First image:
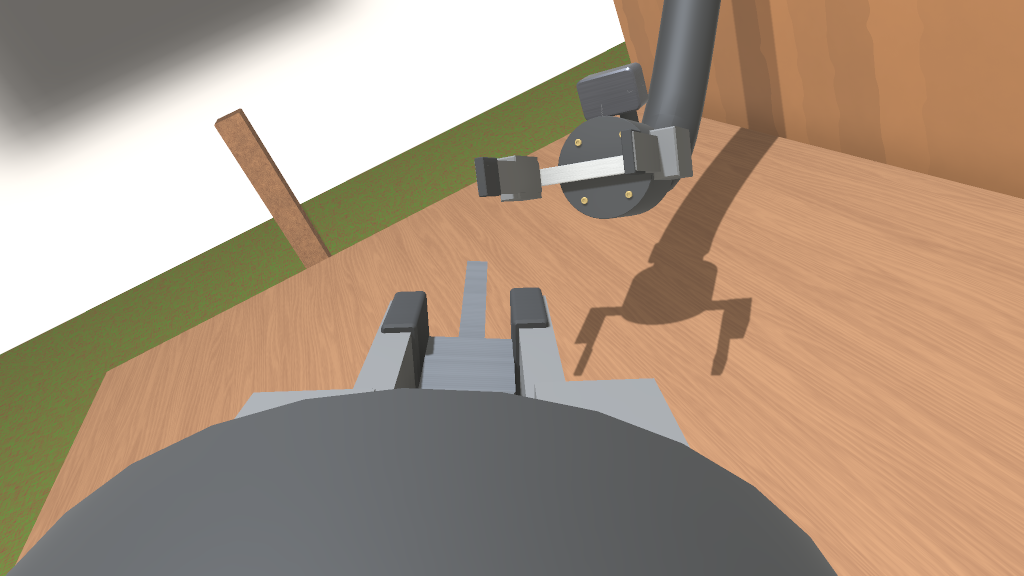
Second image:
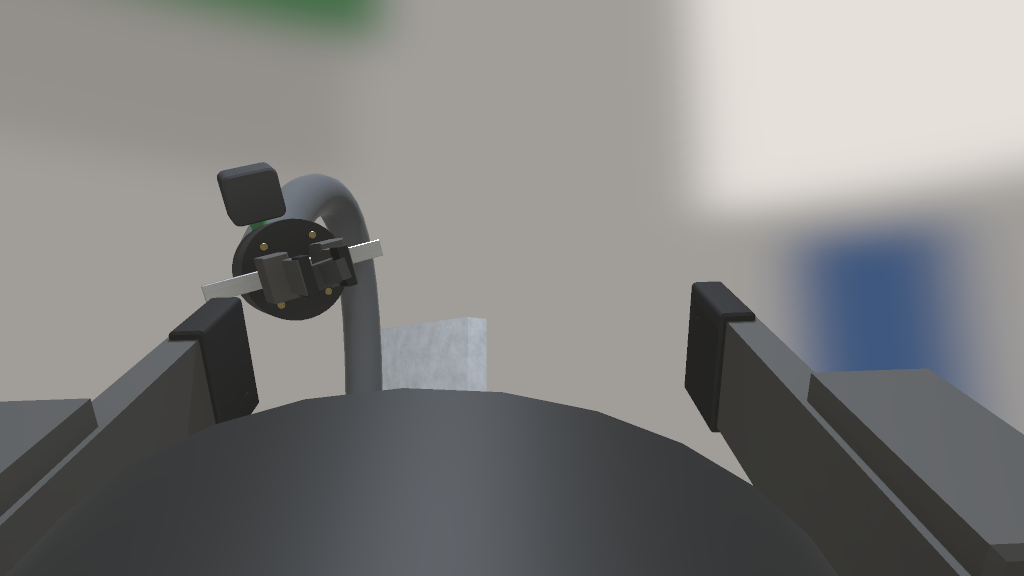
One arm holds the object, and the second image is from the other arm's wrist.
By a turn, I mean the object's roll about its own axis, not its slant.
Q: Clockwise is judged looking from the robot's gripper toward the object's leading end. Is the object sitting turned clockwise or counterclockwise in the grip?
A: Clockwise
